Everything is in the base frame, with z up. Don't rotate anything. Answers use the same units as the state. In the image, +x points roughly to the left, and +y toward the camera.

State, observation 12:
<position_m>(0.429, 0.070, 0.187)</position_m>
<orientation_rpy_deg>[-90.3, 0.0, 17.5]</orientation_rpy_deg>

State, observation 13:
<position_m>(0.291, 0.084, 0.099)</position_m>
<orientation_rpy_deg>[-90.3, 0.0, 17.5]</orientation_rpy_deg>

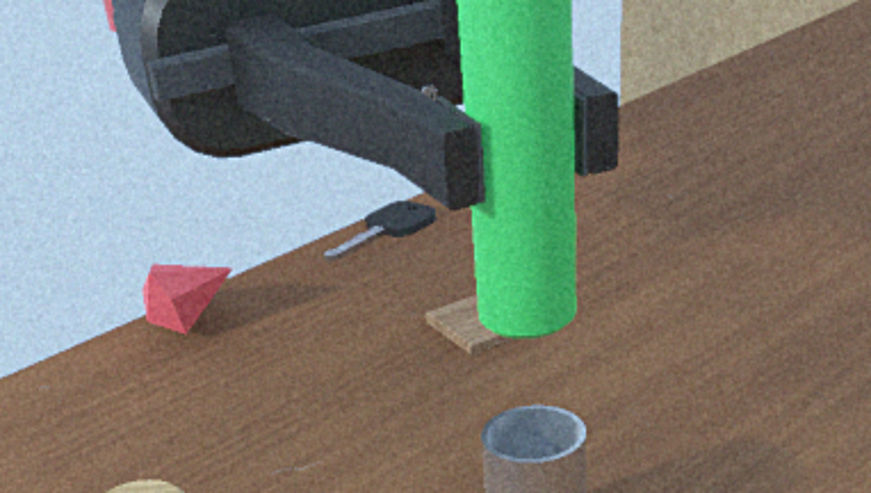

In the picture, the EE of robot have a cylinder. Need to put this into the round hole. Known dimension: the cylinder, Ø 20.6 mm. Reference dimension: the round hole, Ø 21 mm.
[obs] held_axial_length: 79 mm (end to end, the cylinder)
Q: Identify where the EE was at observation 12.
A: (0.429, 0.070, 0.187)
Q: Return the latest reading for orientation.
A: [-90.3, 0.0, 17.5]
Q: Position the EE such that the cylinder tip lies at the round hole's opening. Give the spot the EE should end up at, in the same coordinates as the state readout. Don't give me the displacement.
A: (0.291, 0.084, 0.070)
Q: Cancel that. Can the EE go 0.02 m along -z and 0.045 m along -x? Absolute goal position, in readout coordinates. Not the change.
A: (0.246, 0.084, 0.079)
